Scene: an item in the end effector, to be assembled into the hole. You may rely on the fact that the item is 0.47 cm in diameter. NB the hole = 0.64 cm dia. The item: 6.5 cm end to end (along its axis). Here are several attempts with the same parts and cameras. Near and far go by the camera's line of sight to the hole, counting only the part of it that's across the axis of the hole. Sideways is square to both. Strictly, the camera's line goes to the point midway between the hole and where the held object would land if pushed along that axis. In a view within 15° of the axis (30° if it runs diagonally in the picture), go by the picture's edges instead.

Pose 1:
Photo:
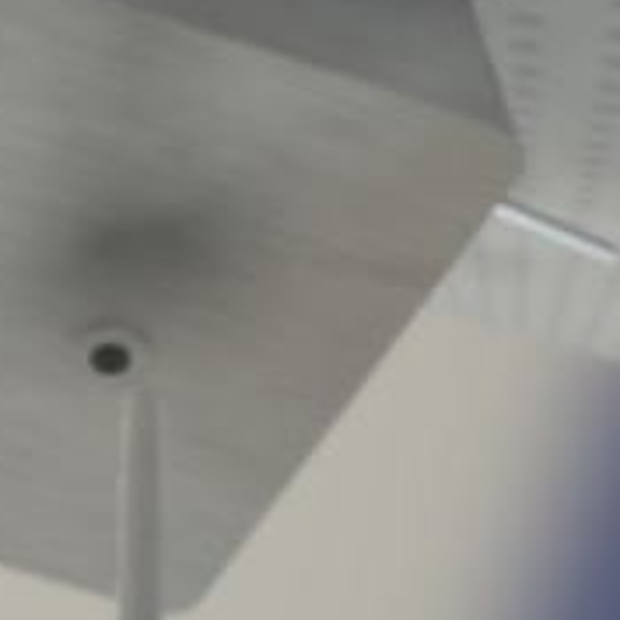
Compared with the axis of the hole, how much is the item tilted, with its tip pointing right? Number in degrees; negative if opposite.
0

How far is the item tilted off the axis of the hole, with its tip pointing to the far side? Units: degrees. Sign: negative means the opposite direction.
0

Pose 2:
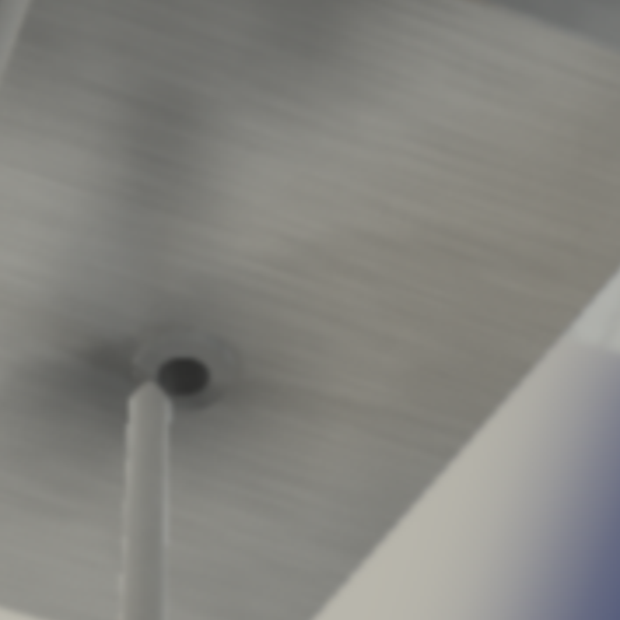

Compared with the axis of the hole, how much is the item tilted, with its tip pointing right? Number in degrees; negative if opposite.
0

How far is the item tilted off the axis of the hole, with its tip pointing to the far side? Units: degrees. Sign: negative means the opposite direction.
0

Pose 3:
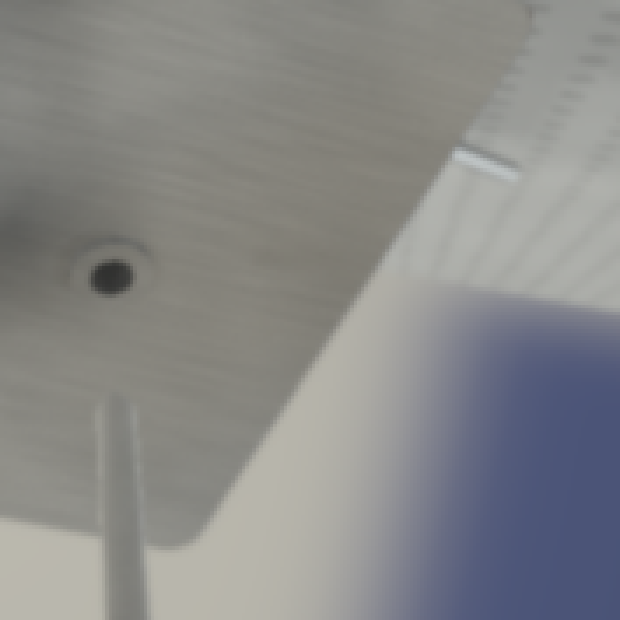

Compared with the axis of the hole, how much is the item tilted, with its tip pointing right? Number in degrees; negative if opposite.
+4

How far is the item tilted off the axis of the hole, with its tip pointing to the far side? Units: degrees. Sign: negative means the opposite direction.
+3

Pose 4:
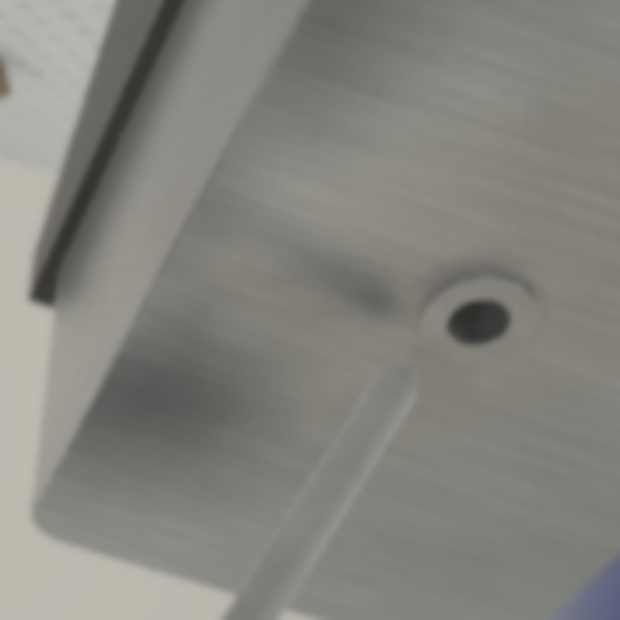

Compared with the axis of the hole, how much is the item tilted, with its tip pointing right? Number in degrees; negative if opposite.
+32

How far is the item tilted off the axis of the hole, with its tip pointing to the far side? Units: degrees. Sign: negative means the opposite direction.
-4

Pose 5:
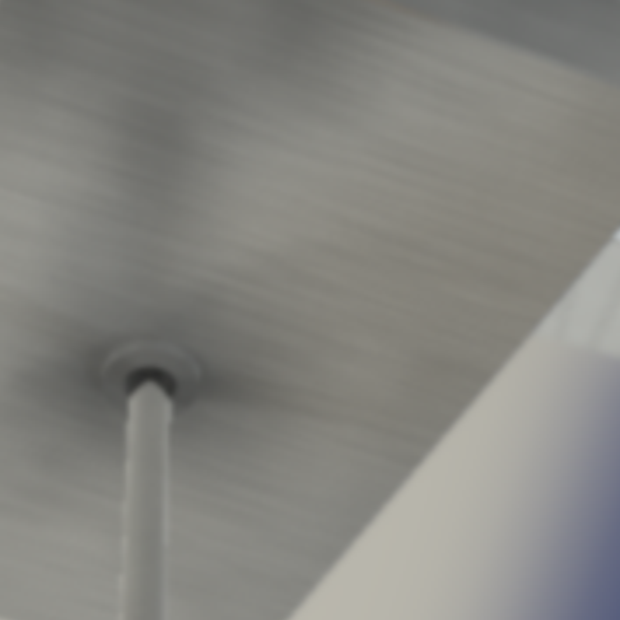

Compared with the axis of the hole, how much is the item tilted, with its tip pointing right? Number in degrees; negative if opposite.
0

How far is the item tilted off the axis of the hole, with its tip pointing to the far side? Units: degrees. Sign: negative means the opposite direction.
0

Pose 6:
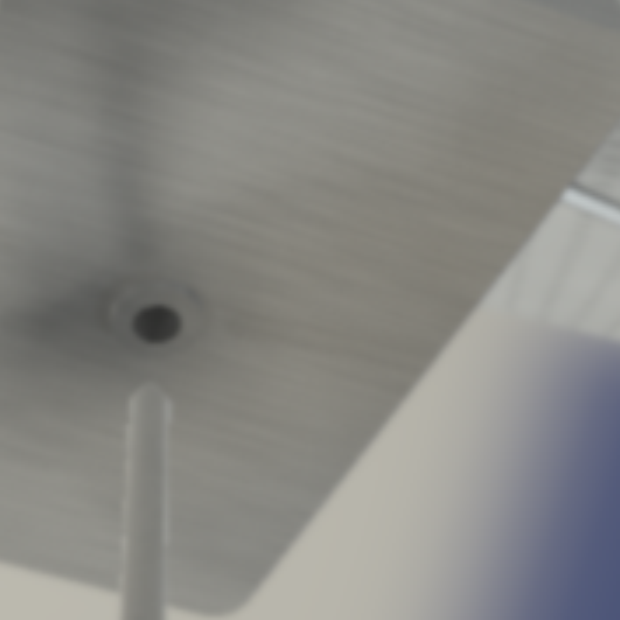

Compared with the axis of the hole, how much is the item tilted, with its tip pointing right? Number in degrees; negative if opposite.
+3

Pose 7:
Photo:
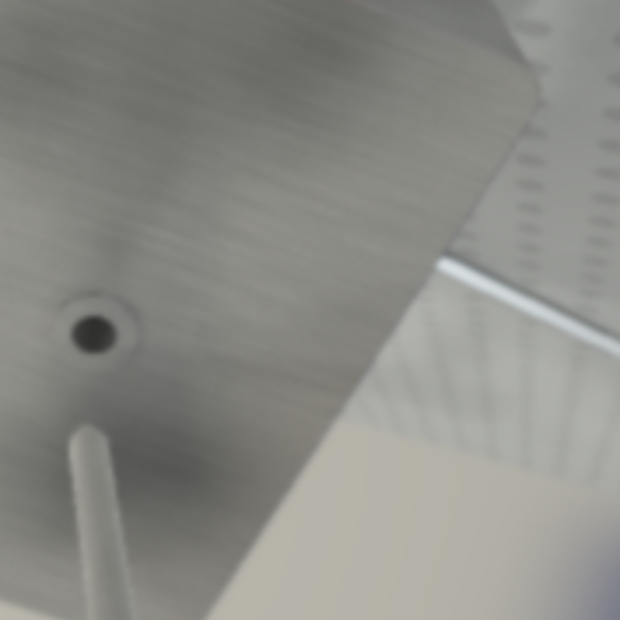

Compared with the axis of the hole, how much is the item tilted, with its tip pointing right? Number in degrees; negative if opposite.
-8

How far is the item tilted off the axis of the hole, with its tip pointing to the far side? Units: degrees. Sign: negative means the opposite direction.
+1

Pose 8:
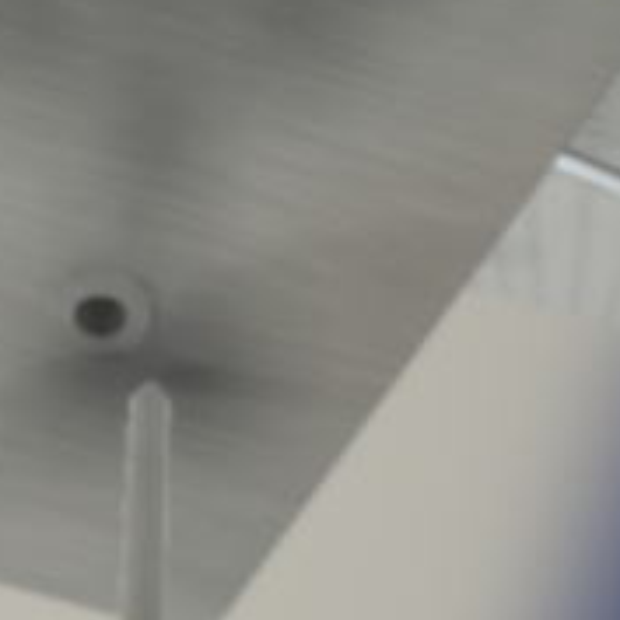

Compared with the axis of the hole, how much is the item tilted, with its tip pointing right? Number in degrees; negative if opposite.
0

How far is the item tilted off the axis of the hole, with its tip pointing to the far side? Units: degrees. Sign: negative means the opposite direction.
0
